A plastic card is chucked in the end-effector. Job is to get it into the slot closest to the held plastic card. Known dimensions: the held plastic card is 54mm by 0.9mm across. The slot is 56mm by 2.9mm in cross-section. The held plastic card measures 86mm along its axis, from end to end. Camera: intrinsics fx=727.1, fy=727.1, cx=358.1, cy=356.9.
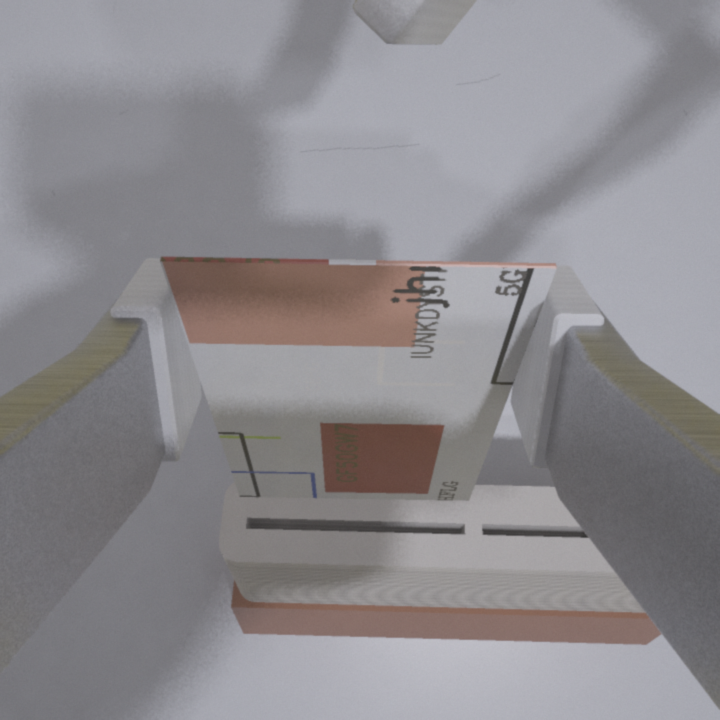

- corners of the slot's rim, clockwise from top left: (246, 517), (464, 523), (465, 534), (245, 528)

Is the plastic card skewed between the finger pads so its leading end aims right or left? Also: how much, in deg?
0°

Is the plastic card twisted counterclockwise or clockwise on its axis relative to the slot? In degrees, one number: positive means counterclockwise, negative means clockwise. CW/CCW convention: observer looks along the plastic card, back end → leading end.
1
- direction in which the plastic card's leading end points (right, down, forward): [-0.01, 0.54, 0.84]
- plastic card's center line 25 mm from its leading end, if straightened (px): (355, 452)
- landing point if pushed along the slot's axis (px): (354, 523)
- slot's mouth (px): (355, 526)
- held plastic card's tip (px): (354, 497)
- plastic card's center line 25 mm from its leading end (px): (355, 452)
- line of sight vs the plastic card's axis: 22°

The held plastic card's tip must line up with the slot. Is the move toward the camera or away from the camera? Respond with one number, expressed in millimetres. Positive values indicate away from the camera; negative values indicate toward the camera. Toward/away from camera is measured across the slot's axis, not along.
-1

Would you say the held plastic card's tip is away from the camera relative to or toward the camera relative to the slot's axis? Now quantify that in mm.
1 mm away
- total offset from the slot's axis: 1 mm
